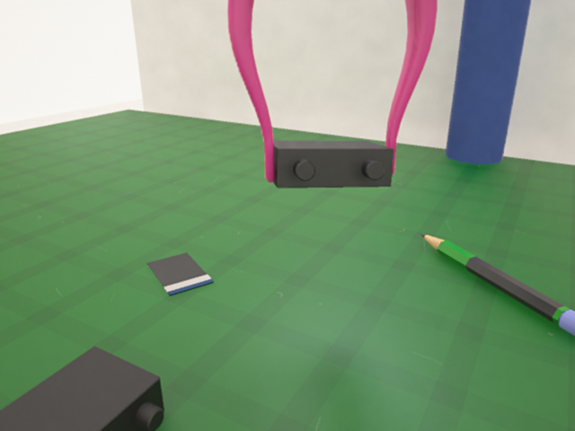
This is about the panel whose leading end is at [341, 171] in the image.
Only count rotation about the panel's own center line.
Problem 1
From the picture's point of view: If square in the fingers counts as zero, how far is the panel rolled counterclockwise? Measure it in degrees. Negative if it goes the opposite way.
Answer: -2.5
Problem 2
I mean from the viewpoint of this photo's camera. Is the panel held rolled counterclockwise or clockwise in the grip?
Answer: clockwise
